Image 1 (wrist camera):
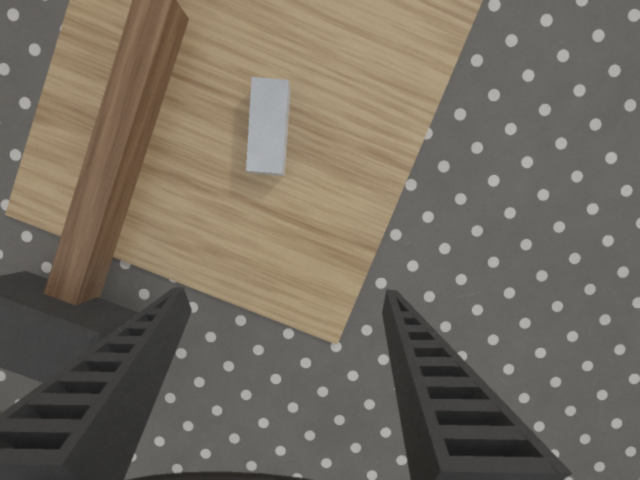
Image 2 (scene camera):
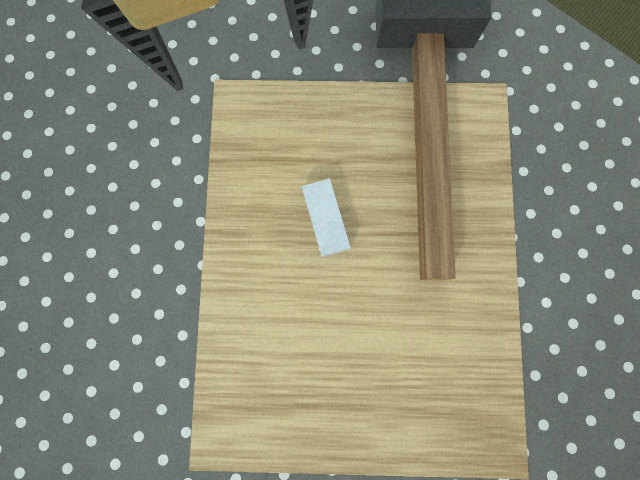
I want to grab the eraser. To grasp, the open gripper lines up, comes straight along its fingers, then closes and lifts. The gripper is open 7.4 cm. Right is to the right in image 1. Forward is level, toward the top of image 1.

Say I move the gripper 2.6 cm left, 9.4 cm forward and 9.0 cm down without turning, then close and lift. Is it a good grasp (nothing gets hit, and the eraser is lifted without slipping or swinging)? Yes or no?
Yes

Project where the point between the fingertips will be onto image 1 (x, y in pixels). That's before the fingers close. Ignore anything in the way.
(262, 119)

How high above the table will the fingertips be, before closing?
1.2 cm

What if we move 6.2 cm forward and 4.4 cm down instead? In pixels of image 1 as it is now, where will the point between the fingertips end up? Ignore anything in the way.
(295, 155)

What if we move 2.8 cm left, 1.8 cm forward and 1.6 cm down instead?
(224, 248)
